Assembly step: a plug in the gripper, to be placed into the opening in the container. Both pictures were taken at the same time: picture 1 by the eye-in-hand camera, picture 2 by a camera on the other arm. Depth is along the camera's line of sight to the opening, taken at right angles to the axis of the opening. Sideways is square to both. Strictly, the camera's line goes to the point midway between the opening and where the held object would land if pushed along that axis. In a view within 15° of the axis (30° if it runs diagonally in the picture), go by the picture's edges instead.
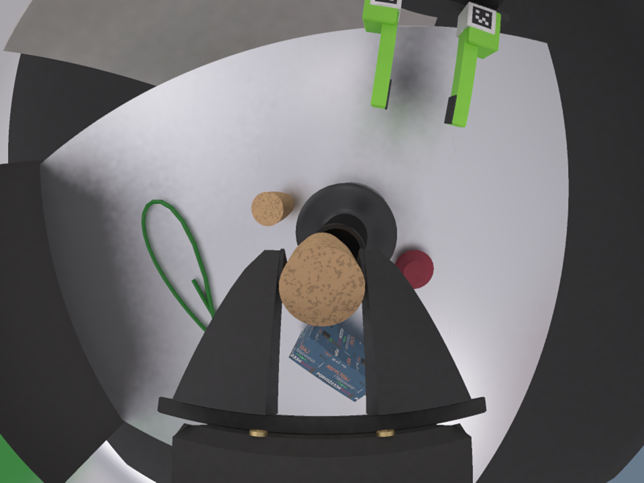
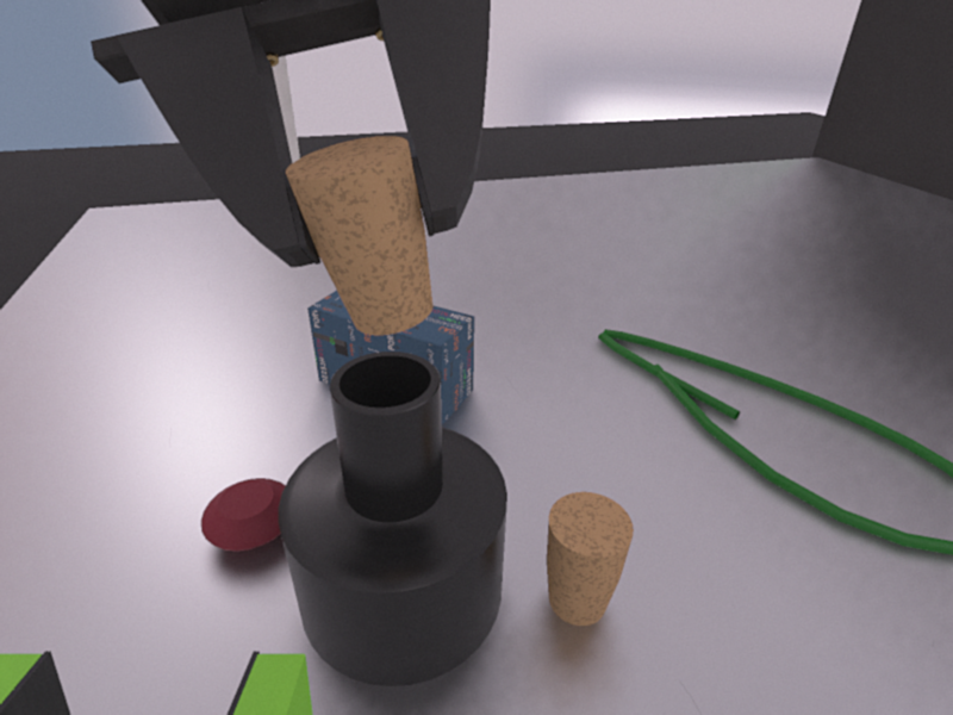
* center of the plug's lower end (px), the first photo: (322, 254)
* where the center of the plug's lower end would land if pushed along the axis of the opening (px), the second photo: (398, 389)
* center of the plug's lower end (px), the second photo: (393, 312)
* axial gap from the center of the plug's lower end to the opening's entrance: 26.5 mm
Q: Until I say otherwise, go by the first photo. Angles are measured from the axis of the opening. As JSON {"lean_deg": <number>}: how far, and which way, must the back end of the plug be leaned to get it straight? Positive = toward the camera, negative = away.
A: {"lean_deg": -6}
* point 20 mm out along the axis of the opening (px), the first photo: (331, 262)
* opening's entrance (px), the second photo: (385, 380)
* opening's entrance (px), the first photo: (336, 251)
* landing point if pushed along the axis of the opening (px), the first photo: (330, 242)
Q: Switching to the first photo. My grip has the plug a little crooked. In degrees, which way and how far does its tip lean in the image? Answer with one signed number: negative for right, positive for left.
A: 9°
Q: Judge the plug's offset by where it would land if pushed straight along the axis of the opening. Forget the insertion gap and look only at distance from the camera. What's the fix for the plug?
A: Move it away from the camera.
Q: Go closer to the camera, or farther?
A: Farther.
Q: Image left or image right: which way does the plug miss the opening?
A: Image left
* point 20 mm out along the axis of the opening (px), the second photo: (380, 324)
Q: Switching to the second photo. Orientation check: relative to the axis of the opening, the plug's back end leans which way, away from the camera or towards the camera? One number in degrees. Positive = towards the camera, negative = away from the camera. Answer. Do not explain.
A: 1
